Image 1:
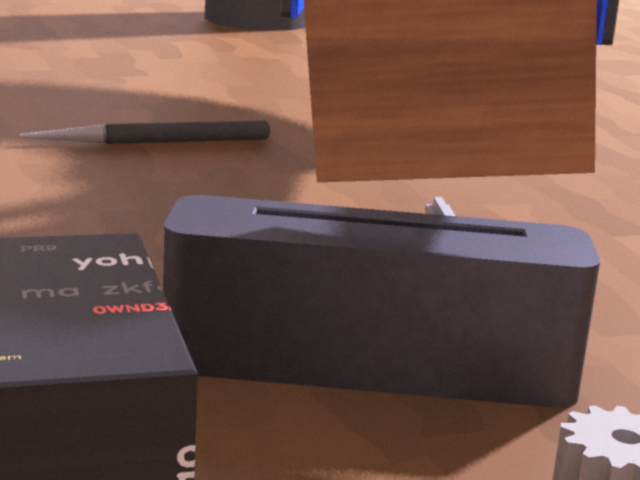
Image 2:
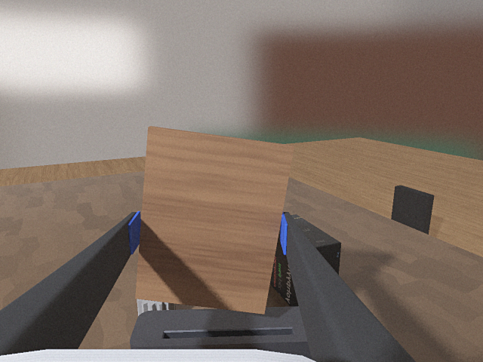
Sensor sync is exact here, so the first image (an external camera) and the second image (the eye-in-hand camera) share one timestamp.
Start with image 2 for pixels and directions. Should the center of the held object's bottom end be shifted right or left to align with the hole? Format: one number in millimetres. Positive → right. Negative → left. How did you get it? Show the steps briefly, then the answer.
Leading end at (200, 304), hole at (228, 332)
Gap along the axis ≈ 15.2 mm
Pushed straight in, it lands at (201, 328)
Its miss has a component of 27.3 px left
Scale that way ≈ 1.83 px/mm
Offset = 27.3 / 1.83 = 14.9 mm
Final answer: 14.9
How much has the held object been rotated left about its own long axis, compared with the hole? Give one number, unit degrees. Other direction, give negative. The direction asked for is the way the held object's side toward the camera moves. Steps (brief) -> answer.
Across its leading end, its midline runs from (136, 296) to (264, 312)
Matched to the hole, that would run from (135, 298) to (263, 310)
So it's rolled about 3° left
Final answer: 3
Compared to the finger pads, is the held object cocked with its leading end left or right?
left
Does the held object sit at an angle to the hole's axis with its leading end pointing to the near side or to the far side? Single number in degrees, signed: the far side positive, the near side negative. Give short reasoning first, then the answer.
If it were straight, the held object would be seen about 56° from end-on
It's seen about 56° from end-on
Its back end leans 56 - 56 = 0°
Final answer: 0
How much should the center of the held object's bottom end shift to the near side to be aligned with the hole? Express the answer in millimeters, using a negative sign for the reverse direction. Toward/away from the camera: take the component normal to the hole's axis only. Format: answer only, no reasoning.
4.7
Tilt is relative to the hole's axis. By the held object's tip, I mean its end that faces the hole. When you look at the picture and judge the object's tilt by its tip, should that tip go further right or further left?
The tip should go further right.
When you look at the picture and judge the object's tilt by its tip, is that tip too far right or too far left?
The tip is too far left.
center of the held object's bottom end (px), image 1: (454, 175)
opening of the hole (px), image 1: (389, 221)
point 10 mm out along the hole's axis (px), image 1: (392, 185)
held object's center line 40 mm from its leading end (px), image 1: (448, 17)
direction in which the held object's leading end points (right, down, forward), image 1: [0.07, 0.94, 0.35]
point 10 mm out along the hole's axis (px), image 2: (228, 316)
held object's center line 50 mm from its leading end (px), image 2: (211, 218)
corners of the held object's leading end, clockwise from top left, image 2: (137, 294), (263, 309), (264, 314), (135, 299)
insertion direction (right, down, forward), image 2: [0.00, 0.96, 0.27]
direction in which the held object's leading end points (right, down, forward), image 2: [-0.14, 0.96, 0.25]
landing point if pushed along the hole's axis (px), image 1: (447, 231)
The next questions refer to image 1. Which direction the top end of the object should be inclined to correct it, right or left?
It should be inclined to the right.
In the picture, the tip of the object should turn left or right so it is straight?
left
